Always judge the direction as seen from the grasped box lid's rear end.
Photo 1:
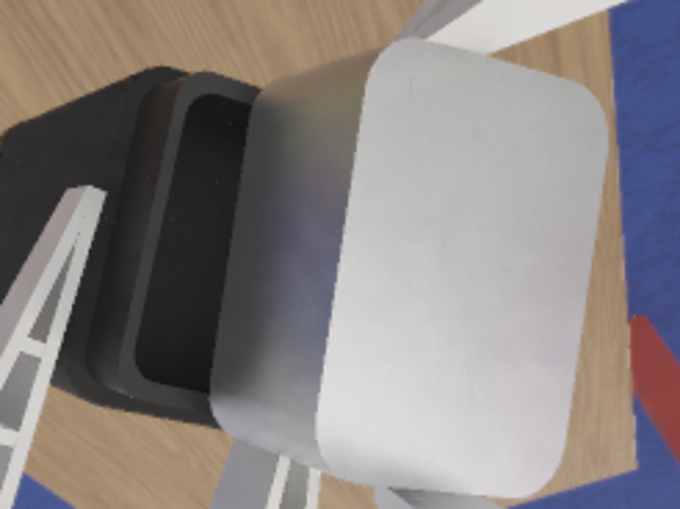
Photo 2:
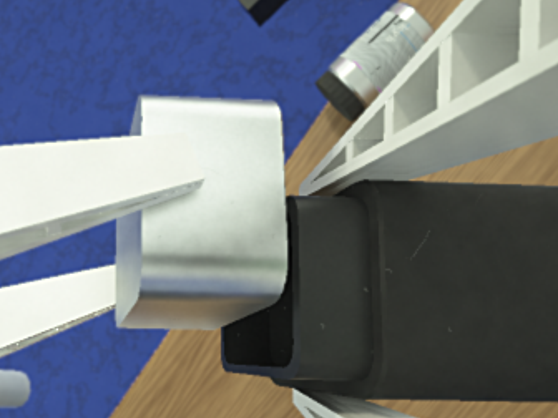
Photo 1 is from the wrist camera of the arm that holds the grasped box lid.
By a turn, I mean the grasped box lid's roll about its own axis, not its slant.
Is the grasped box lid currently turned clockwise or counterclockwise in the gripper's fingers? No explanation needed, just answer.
Clockwise

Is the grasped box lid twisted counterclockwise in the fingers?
No

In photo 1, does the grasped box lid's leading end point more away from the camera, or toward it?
Away
